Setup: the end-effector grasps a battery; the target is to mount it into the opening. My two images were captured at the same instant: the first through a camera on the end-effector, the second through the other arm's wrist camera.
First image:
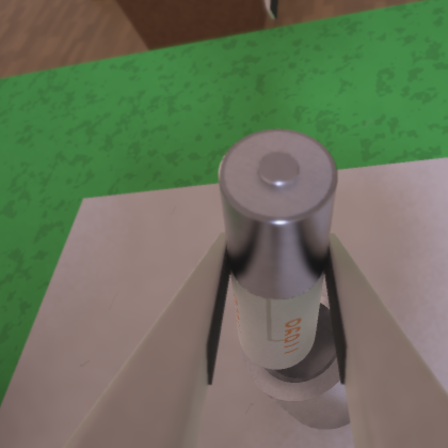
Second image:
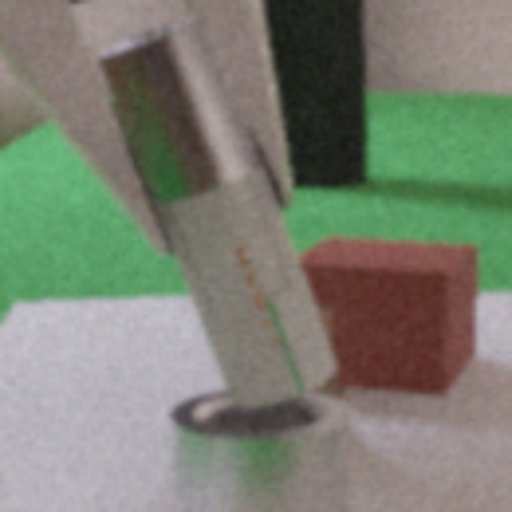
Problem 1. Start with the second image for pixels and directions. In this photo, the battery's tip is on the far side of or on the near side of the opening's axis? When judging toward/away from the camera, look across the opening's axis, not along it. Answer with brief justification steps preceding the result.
The second image: lower end at [284, 384], opening at [260, 412]
The first image: lower end at [277, 330], opening at [298, 334]
Let g be the gap along the axis, d the offset away from the second image's camera, and s the offset to the right in the second image
s ≈ 4.5 mm
In the second image it looks 5.2 mm out along the axis: 0.96 g + 0.29 d = 5.2
In the first image it looks 4.7 mm out along the axis: 0.45 g - 0.64 d + 0.62 s = 4.7
Solving: g = 5.2 mm, d = 0.7 mm
So: Far side
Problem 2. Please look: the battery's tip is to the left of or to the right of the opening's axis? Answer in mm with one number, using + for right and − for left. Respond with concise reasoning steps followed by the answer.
Lower end at [284, 384], opening at [260, 412]
Gap along the axis ≈ 5.2 mm
Pushed straight in, it lands at [284, 410]
Its miss has a component of 23.9 px right
Scale that way ≈ 5.27 px/mm
Offset = 23.9 / 5.27 = 4.5 mm
So: 4.5
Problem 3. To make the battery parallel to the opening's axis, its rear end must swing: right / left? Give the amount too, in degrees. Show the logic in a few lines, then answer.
Lower end at [284, 384]
50 mm back along its center line: [190, 138]
If it were straight, that would be at [281, 120]
The difference has a component of 90.2 px left
At about 5.59 px/mm, that's 90.2 / 5.59 = 16.1 mm
Its rear end leans asin(16.1 / 50) = 19° that way, so its lower end points right
So: 19° right
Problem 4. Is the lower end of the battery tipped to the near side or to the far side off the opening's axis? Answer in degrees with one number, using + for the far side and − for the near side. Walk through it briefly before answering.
If it were straight, the battery would be seen about 74° from end-on
It's seen about 72° from end-on
Its rear end leans 74 - 72 = 2° to the near side, so its lower end points to the far side
So: 2
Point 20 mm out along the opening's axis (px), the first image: [275, 305]
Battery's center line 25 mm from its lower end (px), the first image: [277, 288]
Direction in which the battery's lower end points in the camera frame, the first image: [-0.03, 0.66, 0.75]
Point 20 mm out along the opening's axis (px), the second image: [258, 309]
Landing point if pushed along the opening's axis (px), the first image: [283, 337]
